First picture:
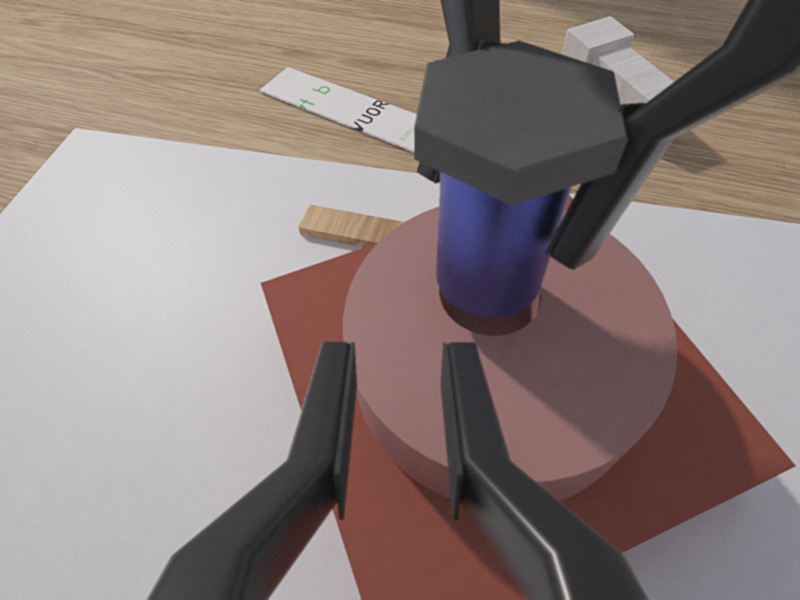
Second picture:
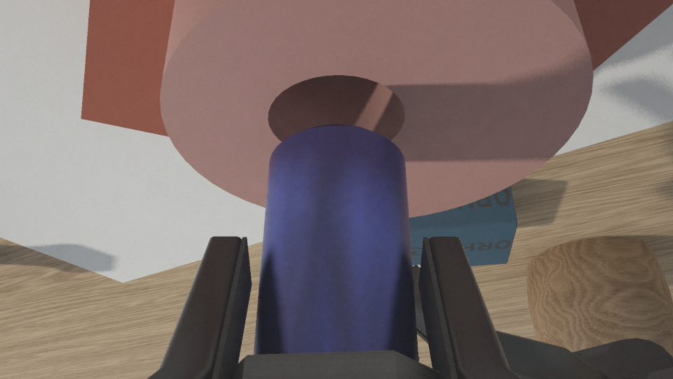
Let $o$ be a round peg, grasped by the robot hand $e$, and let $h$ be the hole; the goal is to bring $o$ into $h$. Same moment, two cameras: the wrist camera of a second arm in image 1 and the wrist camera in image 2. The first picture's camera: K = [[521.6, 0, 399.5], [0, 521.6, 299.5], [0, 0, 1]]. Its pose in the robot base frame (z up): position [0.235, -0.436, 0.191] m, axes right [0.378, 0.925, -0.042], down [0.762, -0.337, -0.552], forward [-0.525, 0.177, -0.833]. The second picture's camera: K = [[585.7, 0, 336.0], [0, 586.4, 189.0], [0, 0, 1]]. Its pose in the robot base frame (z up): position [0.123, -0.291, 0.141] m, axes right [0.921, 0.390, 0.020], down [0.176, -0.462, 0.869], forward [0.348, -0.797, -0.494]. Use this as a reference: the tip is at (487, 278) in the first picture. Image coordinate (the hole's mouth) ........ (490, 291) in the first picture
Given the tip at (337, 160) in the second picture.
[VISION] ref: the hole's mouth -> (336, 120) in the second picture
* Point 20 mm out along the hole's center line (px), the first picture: (497, 247)
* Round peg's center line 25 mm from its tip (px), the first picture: (499, 211)
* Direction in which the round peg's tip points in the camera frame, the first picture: [0.03, 0.60, 0.80]
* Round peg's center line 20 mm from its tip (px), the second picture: (336, 245)
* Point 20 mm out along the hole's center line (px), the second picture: (338, 202)
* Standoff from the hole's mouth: 8.7 mm
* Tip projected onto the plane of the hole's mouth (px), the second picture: (336, 126)
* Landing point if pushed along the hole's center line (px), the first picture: (484, 296)
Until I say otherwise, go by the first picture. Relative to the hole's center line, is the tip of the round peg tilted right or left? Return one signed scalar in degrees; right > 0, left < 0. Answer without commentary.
0
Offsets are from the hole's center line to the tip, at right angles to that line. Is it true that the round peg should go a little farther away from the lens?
Yes
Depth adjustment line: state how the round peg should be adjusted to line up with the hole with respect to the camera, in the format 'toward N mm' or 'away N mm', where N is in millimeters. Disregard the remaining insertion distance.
away 2.0 mm
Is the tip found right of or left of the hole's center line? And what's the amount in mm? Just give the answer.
1.2 mm left
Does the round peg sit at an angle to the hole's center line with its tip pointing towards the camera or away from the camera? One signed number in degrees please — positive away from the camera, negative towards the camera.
-3
